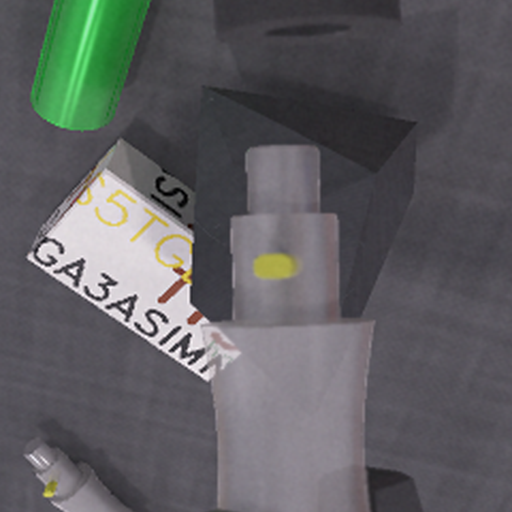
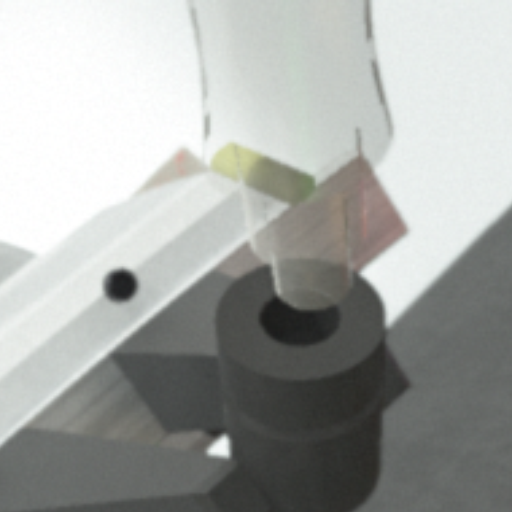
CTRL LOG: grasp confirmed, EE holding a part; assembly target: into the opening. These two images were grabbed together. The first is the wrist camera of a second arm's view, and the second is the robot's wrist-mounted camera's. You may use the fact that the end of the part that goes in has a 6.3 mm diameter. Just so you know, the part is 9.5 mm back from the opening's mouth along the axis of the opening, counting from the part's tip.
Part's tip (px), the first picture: (282,148)
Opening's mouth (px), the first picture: (308,31)
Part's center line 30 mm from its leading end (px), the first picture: (292,485)
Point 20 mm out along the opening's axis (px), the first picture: (325,267)
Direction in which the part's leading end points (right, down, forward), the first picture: [-0.02, -0.98, -0.19]
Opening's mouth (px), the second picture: (300,316)
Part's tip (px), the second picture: (314,284)
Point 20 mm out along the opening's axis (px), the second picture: (295,146)
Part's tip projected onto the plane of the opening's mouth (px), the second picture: (315,360)
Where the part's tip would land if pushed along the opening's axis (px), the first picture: (275,42)
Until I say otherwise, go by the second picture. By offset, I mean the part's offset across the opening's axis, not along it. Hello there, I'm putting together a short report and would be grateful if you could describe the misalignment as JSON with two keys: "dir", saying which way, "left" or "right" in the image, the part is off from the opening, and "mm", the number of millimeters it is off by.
{"dir": "right", "mm": 1.2}
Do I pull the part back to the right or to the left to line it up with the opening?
left
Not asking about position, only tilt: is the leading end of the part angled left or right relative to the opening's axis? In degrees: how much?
Right, 4 degrees
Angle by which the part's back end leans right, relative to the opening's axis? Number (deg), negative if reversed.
-4
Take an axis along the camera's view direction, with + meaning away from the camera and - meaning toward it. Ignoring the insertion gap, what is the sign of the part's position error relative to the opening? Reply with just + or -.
-
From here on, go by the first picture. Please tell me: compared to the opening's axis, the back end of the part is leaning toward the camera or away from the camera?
Toward
